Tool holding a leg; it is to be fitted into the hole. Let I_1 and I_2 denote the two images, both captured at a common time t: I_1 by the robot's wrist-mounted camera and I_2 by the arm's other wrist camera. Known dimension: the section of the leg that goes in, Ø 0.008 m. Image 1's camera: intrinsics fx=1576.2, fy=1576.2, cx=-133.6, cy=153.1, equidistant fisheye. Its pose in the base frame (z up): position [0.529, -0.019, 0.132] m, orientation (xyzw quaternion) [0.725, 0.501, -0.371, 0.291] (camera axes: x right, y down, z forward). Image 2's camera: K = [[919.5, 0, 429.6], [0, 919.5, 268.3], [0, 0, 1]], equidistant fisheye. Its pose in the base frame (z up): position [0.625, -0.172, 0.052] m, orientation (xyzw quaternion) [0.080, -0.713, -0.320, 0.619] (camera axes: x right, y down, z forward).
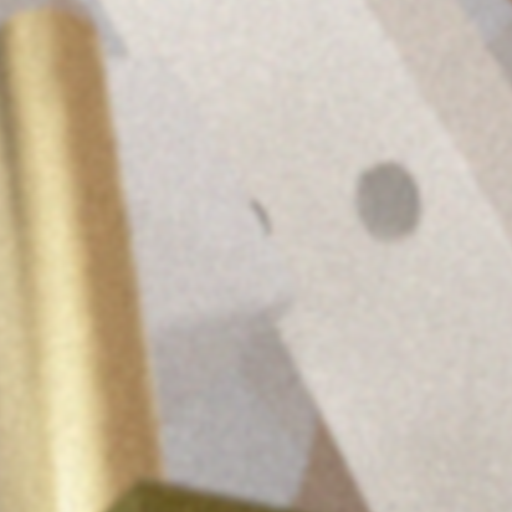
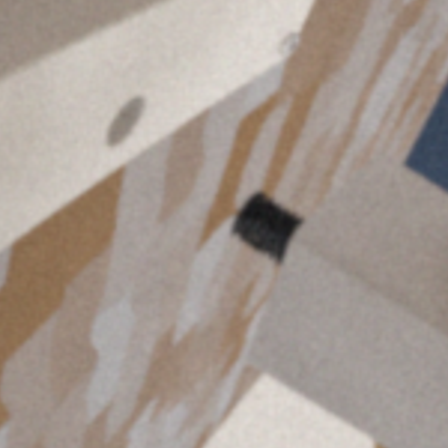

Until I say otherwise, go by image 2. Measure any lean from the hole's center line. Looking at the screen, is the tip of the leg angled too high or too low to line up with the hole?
Too low
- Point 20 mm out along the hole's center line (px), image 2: (231, 194)
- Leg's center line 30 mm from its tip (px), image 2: (424, 324)
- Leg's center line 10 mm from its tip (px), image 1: (166, 248)
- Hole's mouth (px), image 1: (386, 203)
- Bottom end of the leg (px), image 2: (245, 212)
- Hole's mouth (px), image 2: (126, 122)
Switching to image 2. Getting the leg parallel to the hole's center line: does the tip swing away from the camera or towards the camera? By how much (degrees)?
Towards, 2.4°
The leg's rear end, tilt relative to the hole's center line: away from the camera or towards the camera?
Towards
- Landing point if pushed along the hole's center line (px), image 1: (394, 215)
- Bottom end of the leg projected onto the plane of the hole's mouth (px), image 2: (119, 126)
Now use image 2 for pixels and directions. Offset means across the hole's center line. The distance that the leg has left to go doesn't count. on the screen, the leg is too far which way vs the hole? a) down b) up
a
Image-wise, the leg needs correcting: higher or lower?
Higher
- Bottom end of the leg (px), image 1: (243, 234)
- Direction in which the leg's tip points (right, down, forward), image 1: [0.85, -0.09, 0.52]
